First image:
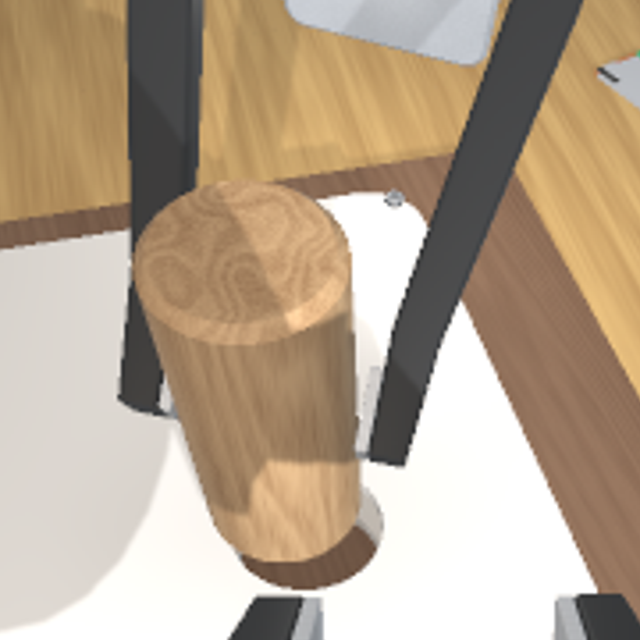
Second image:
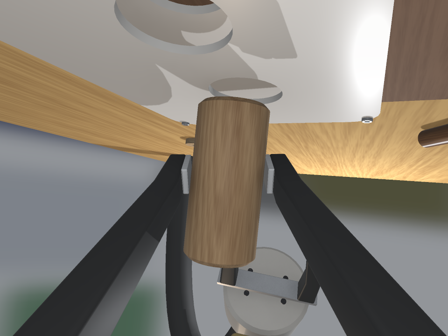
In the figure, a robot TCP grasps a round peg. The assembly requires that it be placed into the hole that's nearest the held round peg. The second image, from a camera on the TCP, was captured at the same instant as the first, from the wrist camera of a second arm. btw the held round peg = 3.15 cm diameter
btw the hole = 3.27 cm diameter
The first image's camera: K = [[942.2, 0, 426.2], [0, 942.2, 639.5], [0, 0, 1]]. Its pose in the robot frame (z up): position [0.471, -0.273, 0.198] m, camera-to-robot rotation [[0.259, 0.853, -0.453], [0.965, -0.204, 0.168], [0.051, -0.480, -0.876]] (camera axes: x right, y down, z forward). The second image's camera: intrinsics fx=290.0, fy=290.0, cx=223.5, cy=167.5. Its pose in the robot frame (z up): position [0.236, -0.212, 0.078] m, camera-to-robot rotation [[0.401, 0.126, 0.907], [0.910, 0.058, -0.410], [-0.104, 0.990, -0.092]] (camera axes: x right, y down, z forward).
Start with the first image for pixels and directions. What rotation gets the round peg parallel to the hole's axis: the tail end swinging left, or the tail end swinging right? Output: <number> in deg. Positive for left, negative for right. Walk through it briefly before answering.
Leading end at x=286, y=500
50 mm back along its center line: x=255, y=332
If it were straight, that would be at x=261, y=311
The difference has a component of 7.7 px left
At about 6.3 px/mm, that's 7.7 / 6.3 = 1.2 mm
Its tail end leans asin(1.2 / 50) = 1° that way, so its leading end points right
So: -1

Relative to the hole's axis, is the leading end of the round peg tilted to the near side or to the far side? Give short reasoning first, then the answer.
Leading end at x=286, y=500
50 mm back along its center line: x=255, y=332
If it were straight, that would be at x=261, y=311
The difference has a component of 18.9 px to the near side
At about 4.46 px/mm, that's 18.9 / 4.46 = 4.2 mm
Its tail end leans asin(4.2 / 50) = 5° that way, so its leading end points to the far side
So: far side
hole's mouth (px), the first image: x=306, y=525
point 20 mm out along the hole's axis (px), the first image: x=300, y=464
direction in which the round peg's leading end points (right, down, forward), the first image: [-0.04, 0.40, 0.91]
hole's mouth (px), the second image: x=245, y=92
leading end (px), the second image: x=234, y=104
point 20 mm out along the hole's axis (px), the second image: x=240, y=137
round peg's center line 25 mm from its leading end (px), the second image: x=228, y=161
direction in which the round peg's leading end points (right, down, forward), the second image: [0.10, -0.99, 0.00]
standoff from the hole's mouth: 6.2 mm
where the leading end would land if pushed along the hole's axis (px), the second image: x=235, y=91
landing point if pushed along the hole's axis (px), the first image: x=288, y=518
